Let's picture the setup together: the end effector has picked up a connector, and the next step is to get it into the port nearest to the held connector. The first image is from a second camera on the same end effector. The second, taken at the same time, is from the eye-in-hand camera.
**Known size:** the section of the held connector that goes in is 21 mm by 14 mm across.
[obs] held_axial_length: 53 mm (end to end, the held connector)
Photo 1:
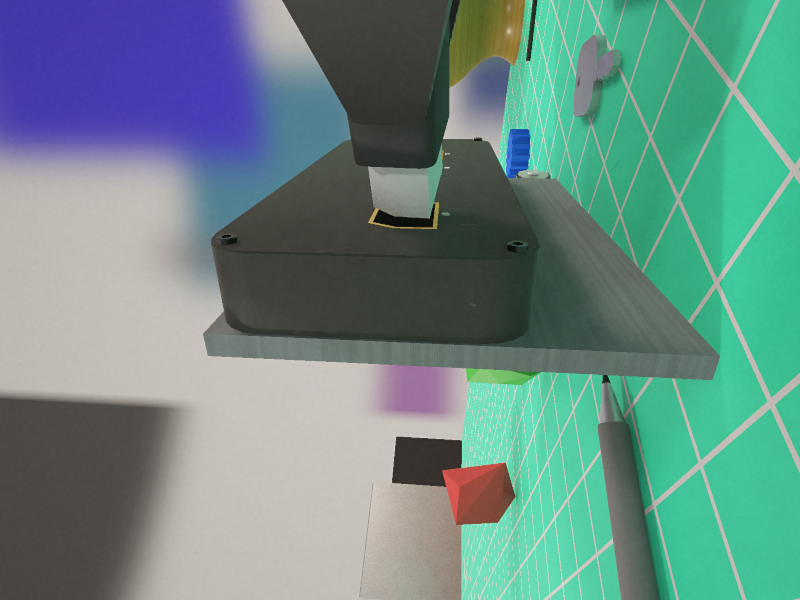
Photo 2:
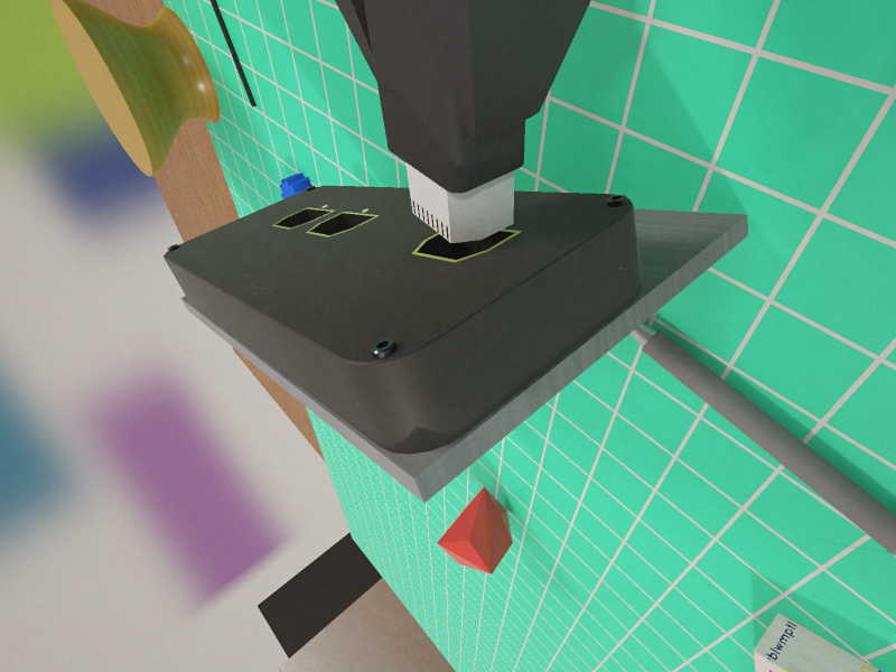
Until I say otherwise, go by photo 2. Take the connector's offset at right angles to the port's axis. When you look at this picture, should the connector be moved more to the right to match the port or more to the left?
left
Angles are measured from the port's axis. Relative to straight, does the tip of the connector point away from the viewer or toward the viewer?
away
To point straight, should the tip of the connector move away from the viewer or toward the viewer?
toward
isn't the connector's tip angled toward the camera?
no
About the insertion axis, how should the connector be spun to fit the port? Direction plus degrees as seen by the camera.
CCW 7°
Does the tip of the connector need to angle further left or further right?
Further right
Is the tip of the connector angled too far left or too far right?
Too far left
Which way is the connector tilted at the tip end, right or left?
Left
